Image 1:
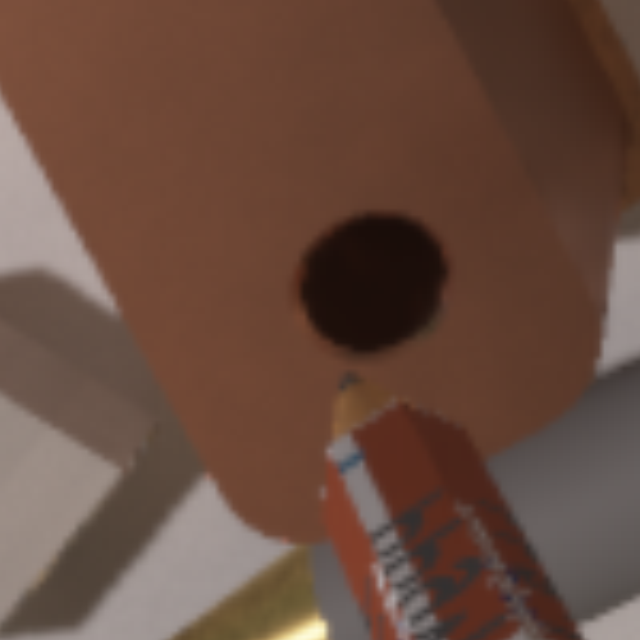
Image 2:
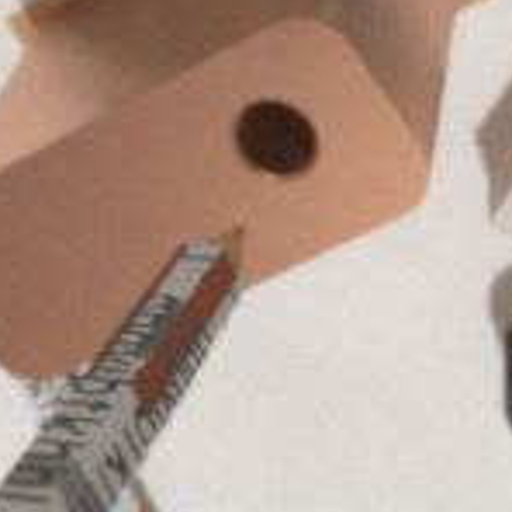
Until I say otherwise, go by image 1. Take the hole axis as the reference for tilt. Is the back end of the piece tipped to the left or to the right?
right
